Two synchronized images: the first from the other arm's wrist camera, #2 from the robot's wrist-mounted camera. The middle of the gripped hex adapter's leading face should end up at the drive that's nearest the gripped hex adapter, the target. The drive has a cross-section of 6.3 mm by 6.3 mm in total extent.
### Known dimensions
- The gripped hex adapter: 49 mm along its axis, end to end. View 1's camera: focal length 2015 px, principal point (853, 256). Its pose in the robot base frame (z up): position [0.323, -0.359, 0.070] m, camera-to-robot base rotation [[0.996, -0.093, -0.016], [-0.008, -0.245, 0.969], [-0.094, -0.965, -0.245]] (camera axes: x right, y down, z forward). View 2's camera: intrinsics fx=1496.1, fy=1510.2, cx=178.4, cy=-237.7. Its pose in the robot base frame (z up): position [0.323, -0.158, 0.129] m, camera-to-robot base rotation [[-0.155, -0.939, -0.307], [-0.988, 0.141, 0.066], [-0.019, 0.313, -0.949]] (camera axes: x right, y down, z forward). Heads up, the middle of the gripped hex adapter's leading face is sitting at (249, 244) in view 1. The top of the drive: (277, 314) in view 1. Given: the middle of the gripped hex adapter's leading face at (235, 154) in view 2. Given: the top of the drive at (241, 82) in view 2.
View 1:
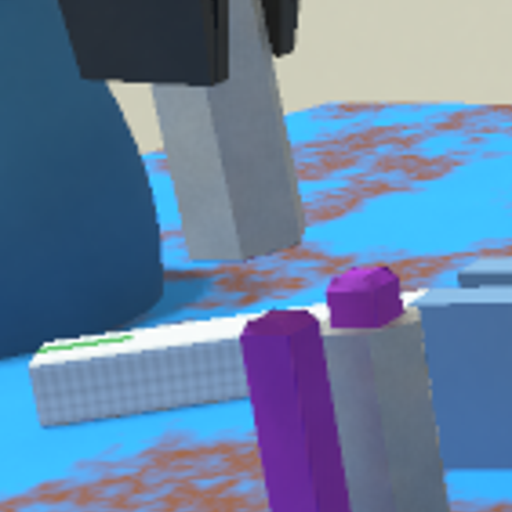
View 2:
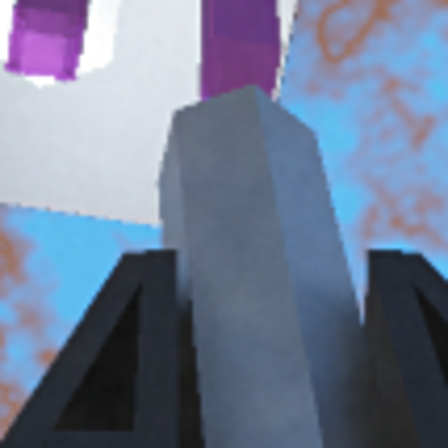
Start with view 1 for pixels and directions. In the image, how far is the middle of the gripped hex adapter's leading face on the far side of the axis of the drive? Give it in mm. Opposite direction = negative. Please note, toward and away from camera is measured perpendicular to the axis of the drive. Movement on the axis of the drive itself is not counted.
1.4
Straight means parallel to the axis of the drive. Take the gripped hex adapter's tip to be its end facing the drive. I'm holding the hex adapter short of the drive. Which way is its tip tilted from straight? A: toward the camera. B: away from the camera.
B
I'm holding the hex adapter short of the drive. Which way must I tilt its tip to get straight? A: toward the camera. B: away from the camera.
A
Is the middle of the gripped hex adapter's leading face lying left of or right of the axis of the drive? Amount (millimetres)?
1.6 mm left
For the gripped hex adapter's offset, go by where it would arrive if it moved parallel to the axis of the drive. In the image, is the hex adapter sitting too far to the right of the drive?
No
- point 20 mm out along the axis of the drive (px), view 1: (245, 133)
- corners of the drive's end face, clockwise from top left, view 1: (242, 321), (270, 307), (311, 307), (284, 321)
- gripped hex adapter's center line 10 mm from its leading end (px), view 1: (230, 155)
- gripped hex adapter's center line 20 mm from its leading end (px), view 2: (261, 320)
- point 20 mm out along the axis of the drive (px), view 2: (246, 224)
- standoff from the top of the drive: 7.8 mm
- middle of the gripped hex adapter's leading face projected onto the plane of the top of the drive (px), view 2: (234, 103)
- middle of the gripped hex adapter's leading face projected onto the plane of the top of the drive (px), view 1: (261, 313)
